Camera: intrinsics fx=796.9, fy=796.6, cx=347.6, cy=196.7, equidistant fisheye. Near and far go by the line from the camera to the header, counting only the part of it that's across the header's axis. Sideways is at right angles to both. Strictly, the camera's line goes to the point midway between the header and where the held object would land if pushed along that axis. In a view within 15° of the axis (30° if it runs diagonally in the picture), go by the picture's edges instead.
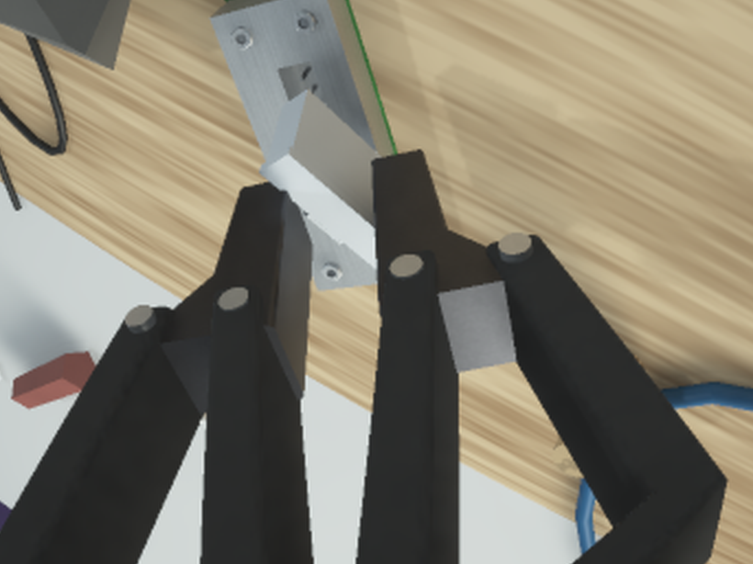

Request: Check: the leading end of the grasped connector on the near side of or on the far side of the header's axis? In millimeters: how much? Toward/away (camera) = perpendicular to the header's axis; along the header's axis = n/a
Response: Near side, 5.5 mm

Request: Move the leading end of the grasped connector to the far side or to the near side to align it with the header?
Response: Far side

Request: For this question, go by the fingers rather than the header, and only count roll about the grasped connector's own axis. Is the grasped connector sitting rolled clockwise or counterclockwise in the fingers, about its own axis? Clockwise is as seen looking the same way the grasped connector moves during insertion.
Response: Counterclockwise

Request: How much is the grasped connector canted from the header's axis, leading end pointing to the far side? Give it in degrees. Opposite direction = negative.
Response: -10

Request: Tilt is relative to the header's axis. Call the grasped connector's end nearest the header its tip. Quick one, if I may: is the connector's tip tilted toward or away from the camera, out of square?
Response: Toward

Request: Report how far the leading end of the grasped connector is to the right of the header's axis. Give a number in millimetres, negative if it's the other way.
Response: 7.1

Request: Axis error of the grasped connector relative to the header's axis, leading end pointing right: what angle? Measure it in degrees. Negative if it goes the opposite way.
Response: -9

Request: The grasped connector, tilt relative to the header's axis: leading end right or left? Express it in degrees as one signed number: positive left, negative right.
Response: 9

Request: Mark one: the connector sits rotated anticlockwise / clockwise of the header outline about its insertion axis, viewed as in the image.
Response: anticlockwise

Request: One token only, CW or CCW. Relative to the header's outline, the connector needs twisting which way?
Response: CW
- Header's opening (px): (319,137)
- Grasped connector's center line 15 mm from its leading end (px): (343,204)
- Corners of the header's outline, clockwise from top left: (276,68), (310,61), (359,201), (327,206)
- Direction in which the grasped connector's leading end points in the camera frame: [0.12, -0.71, 0.70]
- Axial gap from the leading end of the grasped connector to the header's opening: 8.0 mm
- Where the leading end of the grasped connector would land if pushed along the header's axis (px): (360,130)
